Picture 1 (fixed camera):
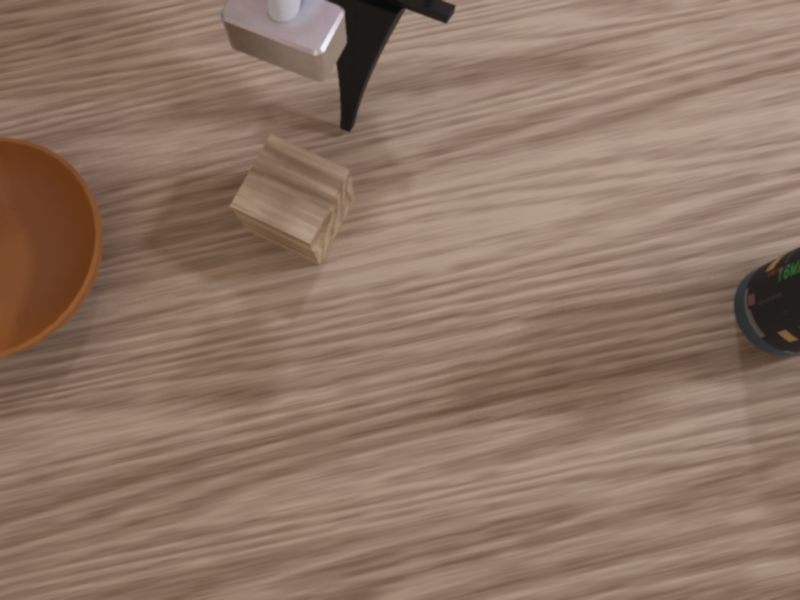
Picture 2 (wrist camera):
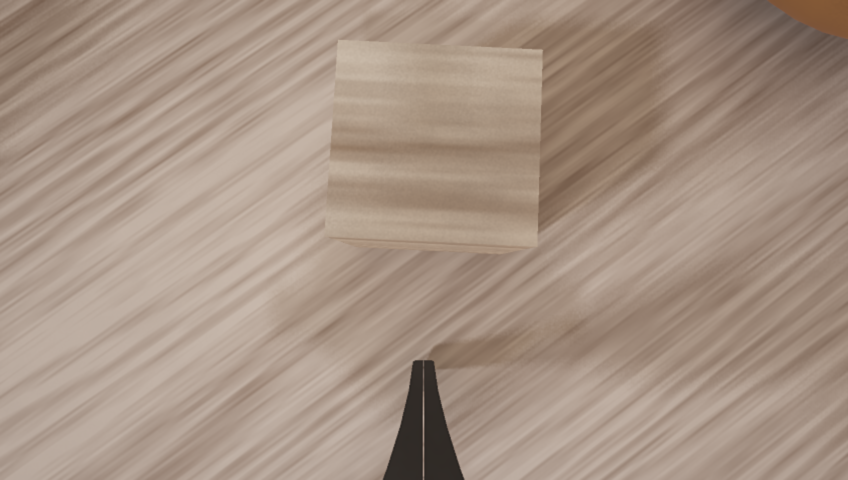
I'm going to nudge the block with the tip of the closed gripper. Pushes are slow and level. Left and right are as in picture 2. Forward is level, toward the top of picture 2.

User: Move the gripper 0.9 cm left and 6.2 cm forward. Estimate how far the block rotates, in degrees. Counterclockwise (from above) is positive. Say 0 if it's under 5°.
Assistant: -13

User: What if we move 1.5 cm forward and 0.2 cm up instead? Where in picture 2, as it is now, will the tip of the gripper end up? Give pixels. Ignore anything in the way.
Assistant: [423, 328]

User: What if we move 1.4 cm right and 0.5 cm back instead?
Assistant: [460, 379]
